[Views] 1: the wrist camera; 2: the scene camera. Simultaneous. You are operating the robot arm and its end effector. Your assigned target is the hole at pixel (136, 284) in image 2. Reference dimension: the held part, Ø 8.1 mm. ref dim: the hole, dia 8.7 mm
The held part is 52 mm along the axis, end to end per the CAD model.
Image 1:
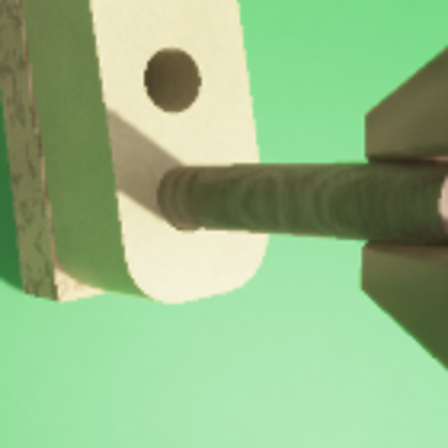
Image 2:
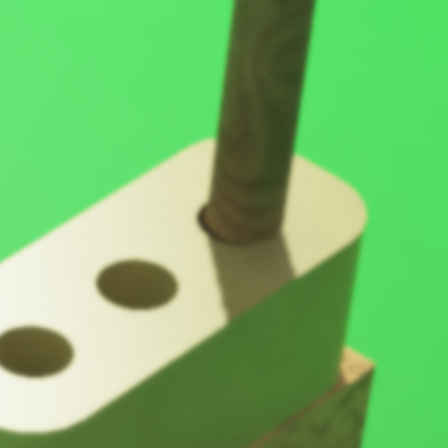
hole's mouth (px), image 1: (172, 80)
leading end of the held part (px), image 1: (183, 196)
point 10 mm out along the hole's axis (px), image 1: (214, 74)
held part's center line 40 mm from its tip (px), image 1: (389, 202)
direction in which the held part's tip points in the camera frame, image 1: [-0.39, -0.01, 0.92]
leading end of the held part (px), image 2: (244, 219)
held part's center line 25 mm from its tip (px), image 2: (271, 22)
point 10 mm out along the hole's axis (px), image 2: (145, 208)
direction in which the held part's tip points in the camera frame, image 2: [0.05, 0.73, 0.68]
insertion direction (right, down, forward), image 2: [0.05, 0.73, 0.68]
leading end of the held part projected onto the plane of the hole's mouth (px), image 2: (243, 228)
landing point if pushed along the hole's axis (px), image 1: (179, 196)

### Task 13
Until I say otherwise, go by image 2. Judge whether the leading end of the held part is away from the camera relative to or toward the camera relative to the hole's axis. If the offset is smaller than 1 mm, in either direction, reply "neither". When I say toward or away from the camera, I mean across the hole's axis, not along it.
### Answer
away

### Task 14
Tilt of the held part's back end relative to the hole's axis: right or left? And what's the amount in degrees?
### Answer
0 deg
